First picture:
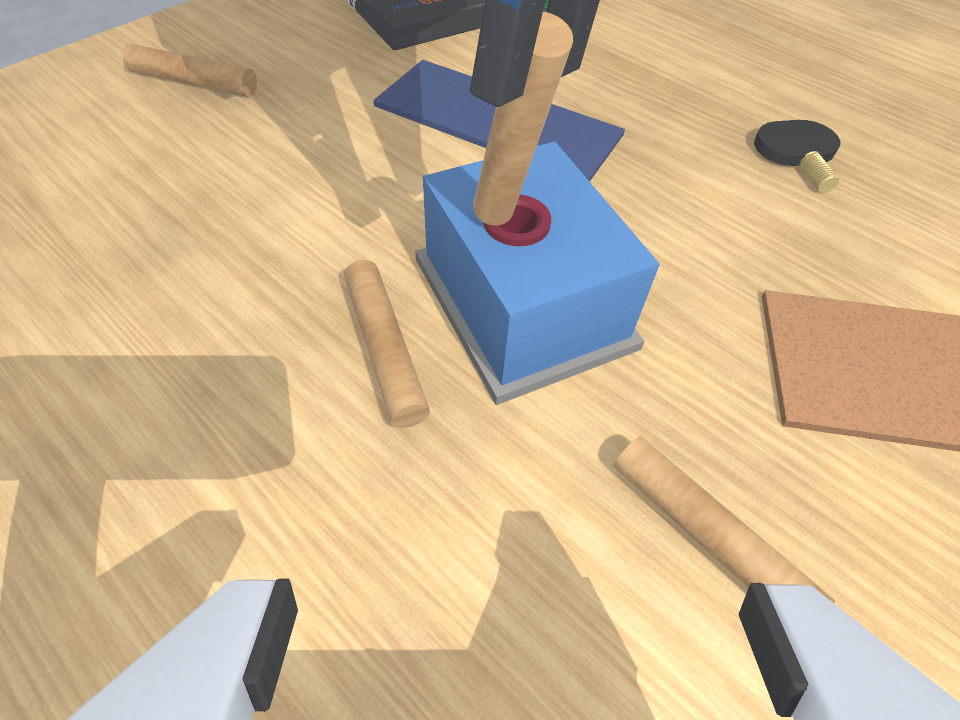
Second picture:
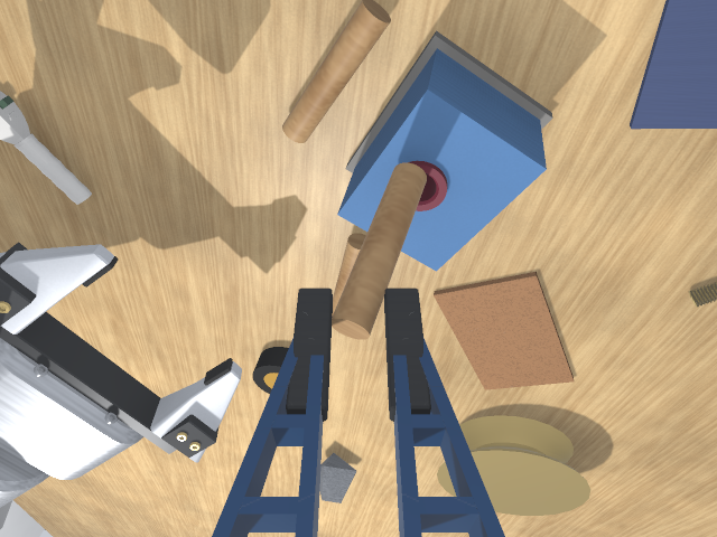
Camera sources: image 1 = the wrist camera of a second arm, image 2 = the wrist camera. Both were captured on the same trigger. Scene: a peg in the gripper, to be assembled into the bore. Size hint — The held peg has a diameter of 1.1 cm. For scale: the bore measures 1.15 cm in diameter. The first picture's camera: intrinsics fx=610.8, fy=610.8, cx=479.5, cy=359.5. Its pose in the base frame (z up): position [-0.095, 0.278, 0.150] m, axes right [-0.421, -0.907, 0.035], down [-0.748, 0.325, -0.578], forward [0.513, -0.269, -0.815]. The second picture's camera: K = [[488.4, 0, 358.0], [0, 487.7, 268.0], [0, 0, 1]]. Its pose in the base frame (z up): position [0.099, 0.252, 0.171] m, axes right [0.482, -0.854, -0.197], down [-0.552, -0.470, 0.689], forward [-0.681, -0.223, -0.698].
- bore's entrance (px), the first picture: (517, 216)
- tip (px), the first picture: (493, 207)
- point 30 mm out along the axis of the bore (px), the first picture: (528, 116)
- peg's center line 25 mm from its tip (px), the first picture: (511, 145)
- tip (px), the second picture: (410, 175)
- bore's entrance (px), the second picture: (418, 188)
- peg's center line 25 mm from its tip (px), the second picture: (385, 237)
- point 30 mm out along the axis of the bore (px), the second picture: (406, 249)
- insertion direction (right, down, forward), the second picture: [0.20, -0.69, 0.70]
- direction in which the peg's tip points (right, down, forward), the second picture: [0.33, -0.81, 0.48]
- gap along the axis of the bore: 2 mm
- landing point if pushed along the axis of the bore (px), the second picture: (410, 172)
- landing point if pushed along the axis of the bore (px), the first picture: (492, 213)
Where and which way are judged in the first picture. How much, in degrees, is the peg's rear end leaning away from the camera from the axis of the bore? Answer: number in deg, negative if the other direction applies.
-15
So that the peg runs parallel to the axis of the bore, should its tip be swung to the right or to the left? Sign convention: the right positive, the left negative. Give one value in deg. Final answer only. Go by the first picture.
8
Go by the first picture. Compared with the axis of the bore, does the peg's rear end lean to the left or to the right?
right
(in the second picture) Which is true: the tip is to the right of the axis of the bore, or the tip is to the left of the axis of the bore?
left
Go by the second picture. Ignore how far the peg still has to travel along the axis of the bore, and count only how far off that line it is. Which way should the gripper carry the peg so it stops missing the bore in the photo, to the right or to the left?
It should carry it to the right.
